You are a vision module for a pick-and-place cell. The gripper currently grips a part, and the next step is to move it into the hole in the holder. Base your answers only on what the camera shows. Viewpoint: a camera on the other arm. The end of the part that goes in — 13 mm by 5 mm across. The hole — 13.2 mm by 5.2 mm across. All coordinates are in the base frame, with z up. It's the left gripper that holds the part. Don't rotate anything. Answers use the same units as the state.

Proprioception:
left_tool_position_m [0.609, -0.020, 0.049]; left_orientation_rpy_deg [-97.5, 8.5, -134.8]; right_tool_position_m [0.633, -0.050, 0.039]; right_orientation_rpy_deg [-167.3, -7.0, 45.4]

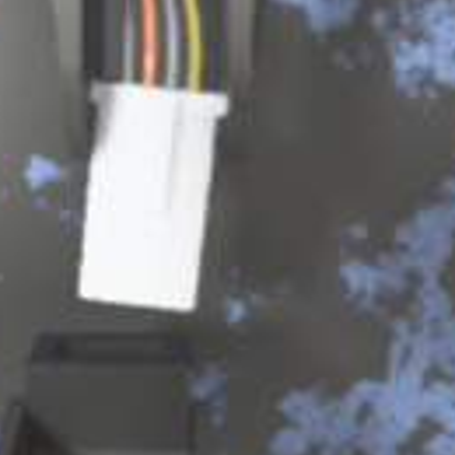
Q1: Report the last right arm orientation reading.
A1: [-167.3, -7.0, 45.4]
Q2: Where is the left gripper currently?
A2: [0.609, -0.020, 0.049]
